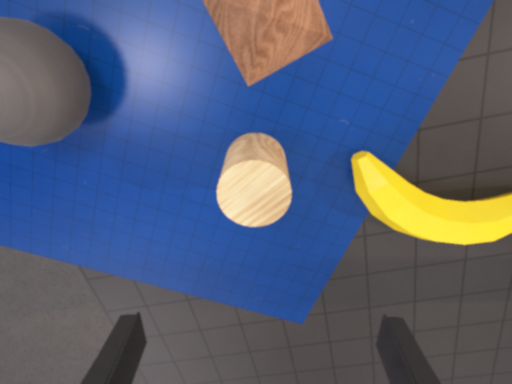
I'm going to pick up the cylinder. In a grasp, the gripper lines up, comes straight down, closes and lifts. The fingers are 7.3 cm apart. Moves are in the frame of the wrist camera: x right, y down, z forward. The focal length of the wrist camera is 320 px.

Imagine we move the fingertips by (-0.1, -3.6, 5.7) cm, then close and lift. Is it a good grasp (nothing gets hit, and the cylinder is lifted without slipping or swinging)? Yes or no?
No

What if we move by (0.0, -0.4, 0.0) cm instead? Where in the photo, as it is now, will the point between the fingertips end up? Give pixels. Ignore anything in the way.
(260, 315)

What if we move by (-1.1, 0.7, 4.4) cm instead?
(235, 301)

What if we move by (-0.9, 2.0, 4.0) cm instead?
(238, 336)

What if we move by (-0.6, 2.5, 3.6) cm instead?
(245, 352)

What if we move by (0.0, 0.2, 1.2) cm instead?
(260, 320)
